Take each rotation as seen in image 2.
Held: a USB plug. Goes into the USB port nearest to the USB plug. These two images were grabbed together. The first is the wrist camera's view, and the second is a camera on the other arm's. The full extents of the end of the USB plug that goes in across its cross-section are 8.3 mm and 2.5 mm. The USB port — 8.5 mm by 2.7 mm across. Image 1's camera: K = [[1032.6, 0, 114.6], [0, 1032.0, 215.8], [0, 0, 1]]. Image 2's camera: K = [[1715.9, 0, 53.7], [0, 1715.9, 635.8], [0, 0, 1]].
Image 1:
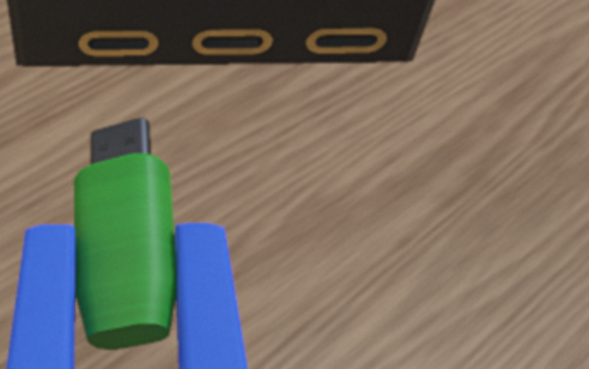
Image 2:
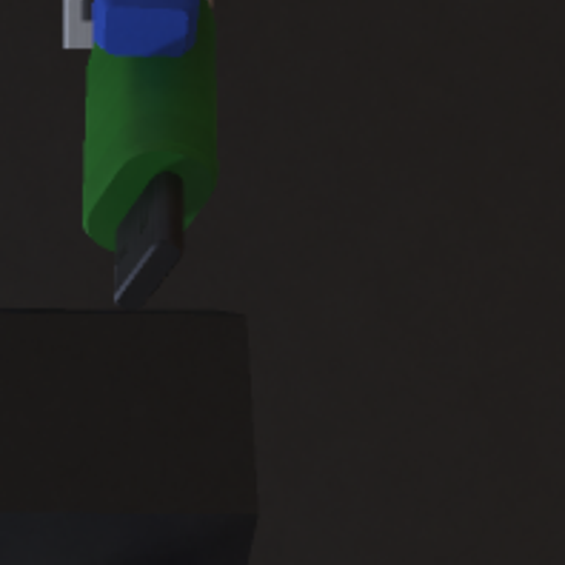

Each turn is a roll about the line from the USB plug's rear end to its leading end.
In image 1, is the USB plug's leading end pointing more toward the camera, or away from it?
Away

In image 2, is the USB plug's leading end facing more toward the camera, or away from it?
Toward

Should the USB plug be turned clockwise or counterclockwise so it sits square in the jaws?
Counterclockwise
